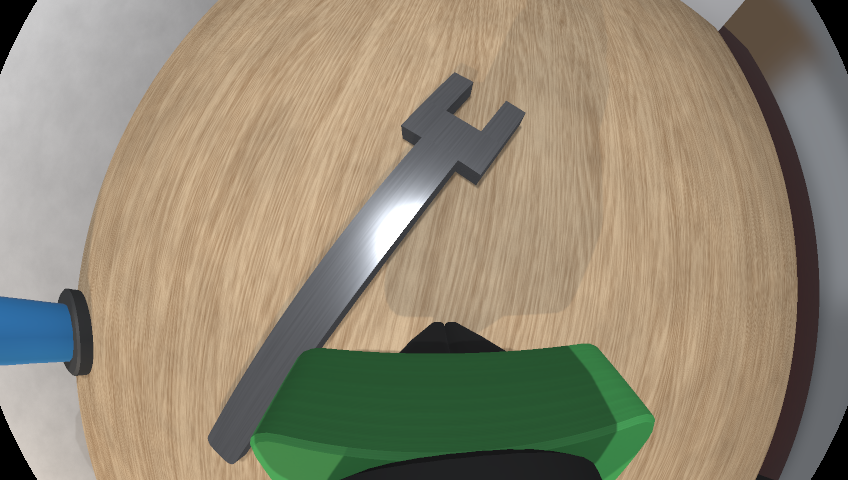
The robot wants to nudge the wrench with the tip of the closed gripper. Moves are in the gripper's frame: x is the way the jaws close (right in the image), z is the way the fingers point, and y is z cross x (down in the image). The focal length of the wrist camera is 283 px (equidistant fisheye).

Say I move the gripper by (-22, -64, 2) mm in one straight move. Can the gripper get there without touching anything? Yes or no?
Yes

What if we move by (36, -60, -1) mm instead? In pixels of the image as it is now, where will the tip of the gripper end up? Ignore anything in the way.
(535, 211)
